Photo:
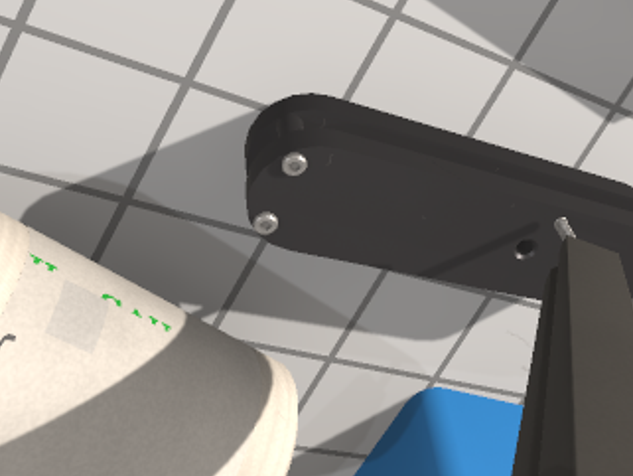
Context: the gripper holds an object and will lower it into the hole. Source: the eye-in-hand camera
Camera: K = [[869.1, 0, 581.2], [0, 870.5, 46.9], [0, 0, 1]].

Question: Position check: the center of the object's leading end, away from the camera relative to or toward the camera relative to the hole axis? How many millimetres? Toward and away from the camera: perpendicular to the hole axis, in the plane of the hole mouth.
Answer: toward, 5 mm
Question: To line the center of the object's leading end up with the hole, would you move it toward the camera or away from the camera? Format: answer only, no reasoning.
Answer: away
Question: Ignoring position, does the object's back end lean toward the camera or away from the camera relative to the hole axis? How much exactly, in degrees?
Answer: Hard to tell from this view: somewhere between 33.0 degrees toward and 6.0 degrees away. I'd look again from closer, or from another side.
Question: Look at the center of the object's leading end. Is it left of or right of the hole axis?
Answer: right
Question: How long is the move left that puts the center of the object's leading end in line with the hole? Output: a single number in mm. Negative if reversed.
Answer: +9
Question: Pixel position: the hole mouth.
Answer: [525, 249]
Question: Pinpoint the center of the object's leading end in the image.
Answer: [560, 223]
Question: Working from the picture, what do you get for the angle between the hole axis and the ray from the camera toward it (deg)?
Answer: 43.6 degrees
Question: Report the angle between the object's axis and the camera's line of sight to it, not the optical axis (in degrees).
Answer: 38.5 degrees
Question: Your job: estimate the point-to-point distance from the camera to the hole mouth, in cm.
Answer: 20.2 cm
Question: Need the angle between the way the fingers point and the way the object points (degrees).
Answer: 20.3 degrees
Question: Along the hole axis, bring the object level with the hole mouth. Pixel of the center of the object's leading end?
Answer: [556, 216]
